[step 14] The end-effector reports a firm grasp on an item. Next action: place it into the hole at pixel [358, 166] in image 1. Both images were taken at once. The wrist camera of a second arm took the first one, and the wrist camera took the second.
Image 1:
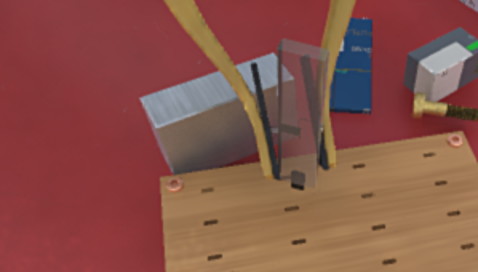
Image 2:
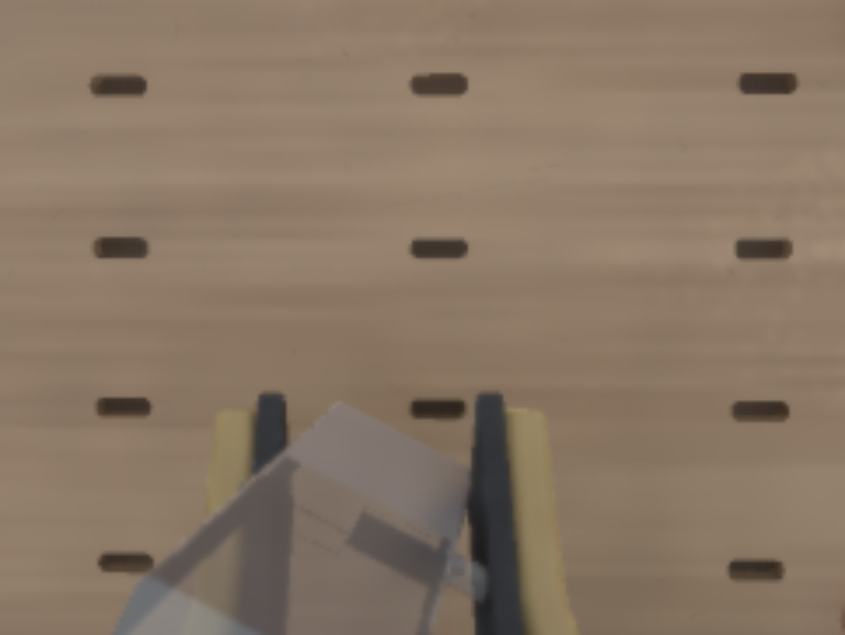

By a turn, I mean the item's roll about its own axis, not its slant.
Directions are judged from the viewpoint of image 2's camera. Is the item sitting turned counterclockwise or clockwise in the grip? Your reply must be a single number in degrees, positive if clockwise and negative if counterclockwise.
26
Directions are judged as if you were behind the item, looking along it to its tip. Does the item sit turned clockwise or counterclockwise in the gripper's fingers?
Clockwise
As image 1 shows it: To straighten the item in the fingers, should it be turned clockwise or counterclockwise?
Counterclockwise
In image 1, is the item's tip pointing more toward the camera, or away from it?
Away
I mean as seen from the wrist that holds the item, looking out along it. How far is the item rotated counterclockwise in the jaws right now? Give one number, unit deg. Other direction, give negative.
-26
